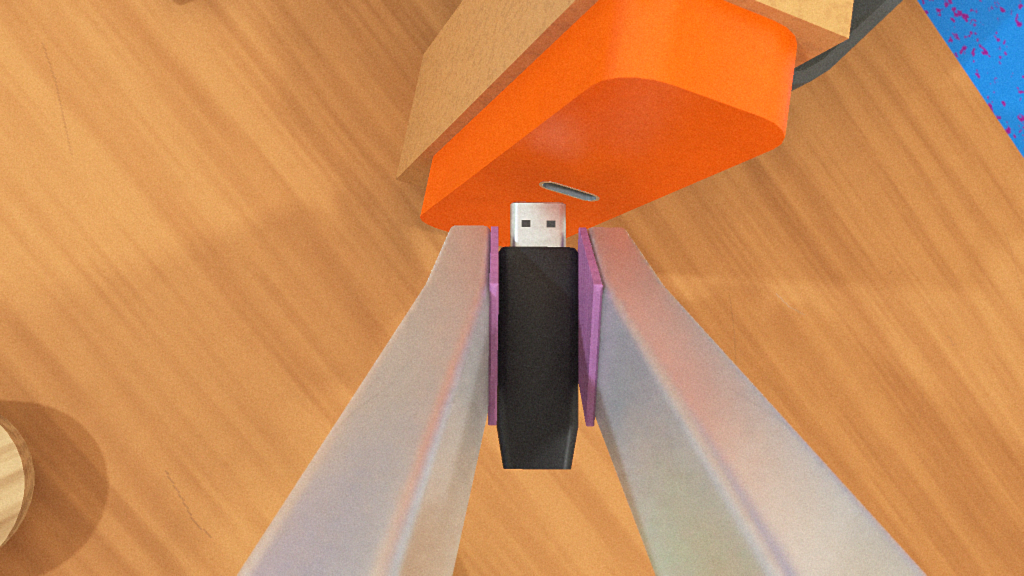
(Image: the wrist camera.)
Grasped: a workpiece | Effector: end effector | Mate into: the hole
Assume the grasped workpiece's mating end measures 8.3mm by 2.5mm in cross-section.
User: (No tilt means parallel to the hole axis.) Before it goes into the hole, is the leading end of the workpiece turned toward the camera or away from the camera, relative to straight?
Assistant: toward
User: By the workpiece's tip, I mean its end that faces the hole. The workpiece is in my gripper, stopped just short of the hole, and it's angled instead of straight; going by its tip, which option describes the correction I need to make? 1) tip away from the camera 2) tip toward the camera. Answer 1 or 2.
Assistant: 1
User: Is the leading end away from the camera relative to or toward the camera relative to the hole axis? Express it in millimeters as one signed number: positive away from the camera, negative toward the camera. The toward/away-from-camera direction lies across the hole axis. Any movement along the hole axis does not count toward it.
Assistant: -4
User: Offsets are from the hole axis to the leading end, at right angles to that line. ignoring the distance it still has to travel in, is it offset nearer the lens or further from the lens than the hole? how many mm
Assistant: nearer the lens, 4 mm
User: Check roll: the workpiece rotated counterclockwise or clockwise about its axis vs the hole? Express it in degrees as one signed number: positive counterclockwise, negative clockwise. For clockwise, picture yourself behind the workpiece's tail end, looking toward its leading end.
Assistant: +19
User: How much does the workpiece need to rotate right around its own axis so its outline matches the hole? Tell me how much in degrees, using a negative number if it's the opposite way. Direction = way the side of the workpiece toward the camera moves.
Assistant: +19
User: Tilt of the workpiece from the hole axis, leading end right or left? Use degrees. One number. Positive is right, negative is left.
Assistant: -10
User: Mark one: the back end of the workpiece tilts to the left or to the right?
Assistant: right
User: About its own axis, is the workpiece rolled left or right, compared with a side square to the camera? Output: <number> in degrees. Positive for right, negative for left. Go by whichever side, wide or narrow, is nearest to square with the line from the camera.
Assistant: +3
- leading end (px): (538, 203)
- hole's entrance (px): (569, 191)
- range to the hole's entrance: 14.2 cm
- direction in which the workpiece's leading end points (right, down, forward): [0.01, -0.99, 0.14]
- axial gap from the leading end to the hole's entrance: 4 mm
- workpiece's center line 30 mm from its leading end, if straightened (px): (500, 403)
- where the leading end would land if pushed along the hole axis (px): (543, 177)
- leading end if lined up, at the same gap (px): (564, 217)
